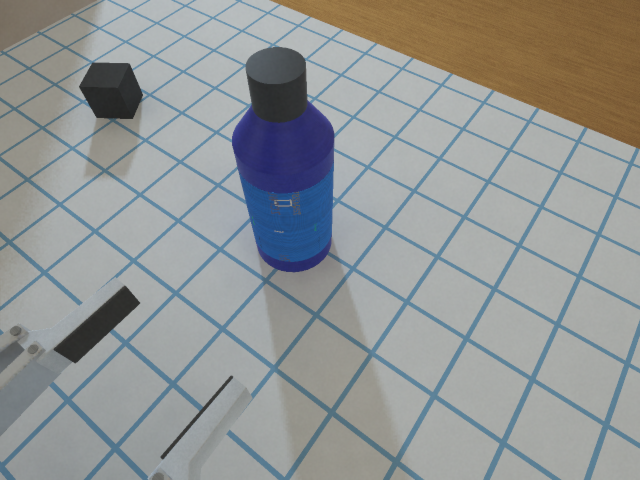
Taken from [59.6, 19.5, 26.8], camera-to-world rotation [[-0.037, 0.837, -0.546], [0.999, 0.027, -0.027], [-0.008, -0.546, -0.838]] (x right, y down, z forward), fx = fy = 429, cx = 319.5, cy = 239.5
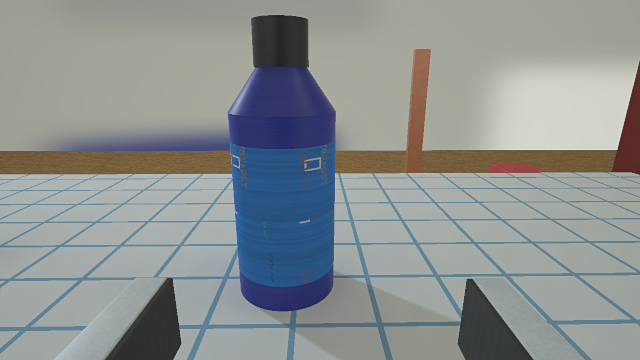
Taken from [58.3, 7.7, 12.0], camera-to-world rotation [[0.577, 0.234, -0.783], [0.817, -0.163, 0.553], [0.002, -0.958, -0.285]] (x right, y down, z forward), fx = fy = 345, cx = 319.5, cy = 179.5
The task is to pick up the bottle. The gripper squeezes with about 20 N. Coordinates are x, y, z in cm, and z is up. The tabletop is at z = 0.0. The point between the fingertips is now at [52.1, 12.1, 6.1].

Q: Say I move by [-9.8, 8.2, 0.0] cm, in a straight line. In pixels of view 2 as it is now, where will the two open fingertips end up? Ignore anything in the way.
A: [277, 176] and [397, 177]

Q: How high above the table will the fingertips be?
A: 6.1 cm

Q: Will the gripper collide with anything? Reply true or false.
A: true

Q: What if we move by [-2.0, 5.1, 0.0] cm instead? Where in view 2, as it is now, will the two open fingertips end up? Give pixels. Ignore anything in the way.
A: [301, 235] and [492, 235]
